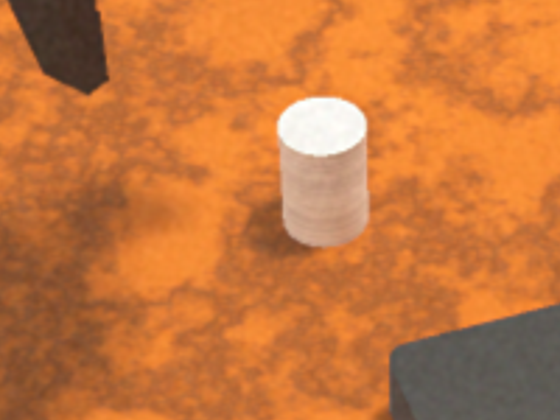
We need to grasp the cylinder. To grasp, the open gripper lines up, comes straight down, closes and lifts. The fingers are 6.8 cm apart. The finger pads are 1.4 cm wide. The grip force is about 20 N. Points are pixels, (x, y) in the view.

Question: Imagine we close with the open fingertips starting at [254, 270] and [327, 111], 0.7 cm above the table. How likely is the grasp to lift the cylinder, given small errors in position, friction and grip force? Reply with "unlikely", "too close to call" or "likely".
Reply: too close to call
